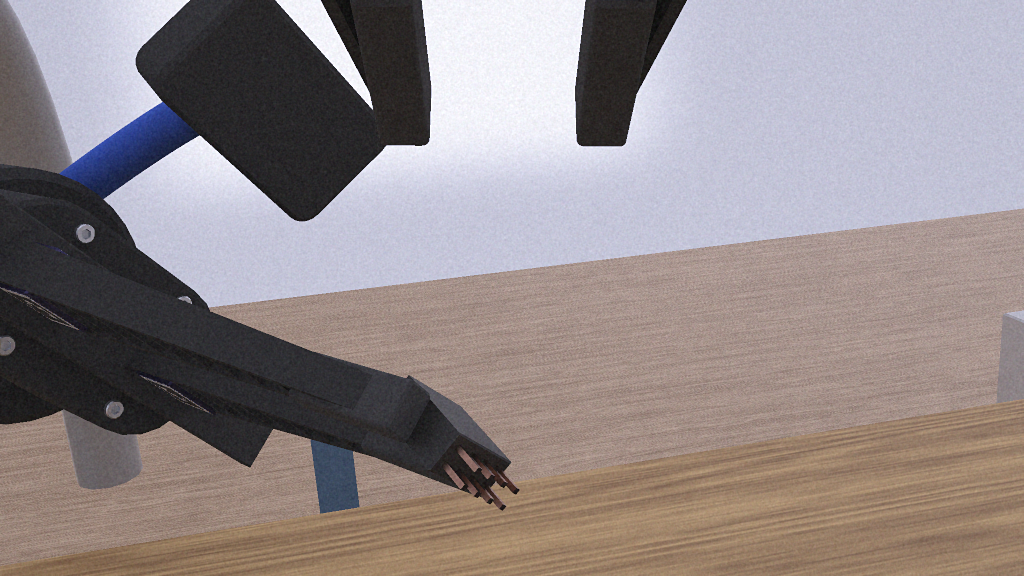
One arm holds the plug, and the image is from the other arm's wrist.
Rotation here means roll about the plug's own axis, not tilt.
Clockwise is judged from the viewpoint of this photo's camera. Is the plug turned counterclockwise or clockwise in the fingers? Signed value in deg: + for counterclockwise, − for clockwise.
7
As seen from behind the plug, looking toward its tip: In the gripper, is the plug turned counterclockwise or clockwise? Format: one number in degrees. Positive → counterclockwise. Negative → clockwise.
-7
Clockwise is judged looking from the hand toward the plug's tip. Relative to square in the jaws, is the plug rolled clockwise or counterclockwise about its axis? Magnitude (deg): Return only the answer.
Clockwise, 7°
